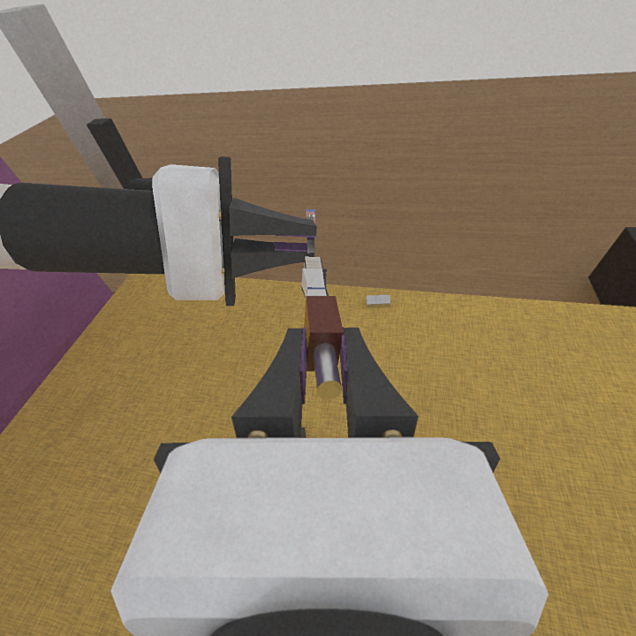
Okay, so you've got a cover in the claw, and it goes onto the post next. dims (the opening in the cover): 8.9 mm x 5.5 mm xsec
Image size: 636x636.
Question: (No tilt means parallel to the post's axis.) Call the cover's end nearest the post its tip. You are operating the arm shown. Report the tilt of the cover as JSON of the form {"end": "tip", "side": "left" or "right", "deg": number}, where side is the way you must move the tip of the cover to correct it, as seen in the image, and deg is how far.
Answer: {"end": "tip", "side": "right", "deg": 3.6}
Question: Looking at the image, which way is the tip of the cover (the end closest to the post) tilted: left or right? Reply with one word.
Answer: left
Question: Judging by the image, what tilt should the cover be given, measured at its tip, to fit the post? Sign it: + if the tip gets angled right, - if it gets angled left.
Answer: 3.6°
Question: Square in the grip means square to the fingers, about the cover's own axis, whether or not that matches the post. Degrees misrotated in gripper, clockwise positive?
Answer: +5.6°
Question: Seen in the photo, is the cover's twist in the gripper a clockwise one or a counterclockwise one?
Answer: It's a clockwise twist.
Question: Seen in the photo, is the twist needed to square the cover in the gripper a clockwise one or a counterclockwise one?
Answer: It's a counterclockwise twist.
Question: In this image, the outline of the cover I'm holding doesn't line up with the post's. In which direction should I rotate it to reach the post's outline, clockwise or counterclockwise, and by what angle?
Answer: Counterclockwise, 5.1°.
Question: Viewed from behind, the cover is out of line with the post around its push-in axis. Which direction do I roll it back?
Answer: Counterclockwise
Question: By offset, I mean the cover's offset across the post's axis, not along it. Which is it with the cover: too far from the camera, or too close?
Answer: Too far from the camera, 5.1 mm.
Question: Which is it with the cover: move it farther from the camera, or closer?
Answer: Move it closer to the camera, 5.1 mm.
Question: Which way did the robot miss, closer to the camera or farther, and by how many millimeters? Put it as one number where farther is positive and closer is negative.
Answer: +5.1 mm
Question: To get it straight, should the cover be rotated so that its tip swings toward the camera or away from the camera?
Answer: Away from the camera
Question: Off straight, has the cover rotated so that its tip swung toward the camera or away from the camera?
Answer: Toward the camera
